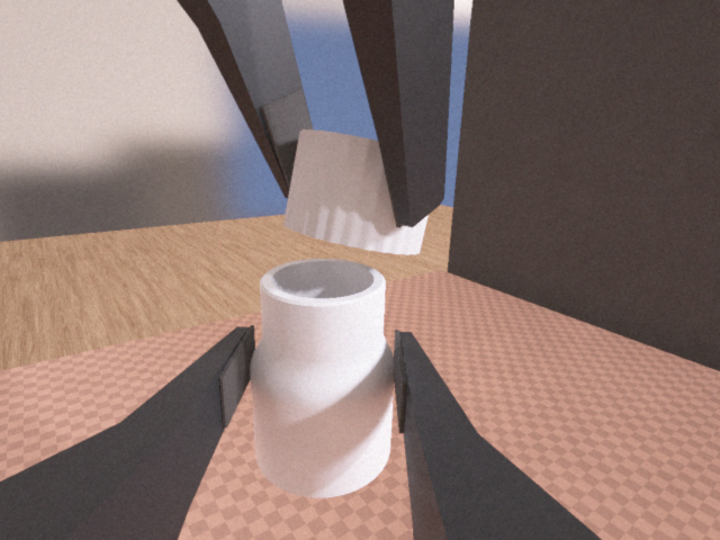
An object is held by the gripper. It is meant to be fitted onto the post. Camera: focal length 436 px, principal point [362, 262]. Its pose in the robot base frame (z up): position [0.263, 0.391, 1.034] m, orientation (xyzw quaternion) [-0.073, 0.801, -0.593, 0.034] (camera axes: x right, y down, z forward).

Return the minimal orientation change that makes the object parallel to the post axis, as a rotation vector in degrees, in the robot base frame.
[-11, 9, 0]
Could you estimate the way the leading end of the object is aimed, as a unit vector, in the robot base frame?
[0.15, 0.15, -0.98]
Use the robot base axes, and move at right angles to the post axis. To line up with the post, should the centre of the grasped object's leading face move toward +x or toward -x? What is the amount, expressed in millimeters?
6 mm +x
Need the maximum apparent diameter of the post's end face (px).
120
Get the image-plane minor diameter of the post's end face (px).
44
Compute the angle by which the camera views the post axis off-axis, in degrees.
69
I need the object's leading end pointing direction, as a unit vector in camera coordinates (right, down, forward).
[-0.20, 0.96, 0.17]
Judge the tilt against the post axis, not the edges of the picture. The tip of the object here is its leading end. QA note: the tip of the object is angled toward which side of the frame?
Left
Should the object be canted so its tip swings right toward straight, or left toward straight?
Right
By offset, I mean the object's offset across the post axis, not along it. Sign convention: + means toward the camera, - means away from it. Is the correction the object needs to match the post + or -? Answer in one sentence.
The correction is +.
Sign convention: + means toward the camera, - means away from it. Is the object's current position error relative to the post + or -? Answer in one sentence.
The error is -.
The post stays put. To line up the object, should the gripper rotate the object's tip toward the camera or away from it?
Rotate the tip 9° away from the camera.
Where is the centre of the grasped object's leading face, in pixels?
[352, 237]
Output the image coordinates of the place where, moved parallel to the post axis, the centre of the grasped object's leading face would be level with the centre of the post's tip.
[351, 269]
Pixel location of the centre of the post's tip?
[323, 277]
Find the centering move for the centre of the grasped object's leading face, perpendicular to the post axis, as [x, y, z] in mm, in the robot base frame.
[6.0, 8.0, -0.3]
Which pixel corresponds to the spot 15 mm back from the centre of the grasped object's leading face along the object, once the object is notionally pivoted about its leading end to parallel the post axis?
[353, 181]
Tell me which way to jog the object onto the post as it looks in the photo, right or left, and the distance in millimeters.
Left, 8 millimeters
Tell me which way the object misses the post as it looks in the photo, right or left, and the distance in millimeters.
Right, 8 millimeters
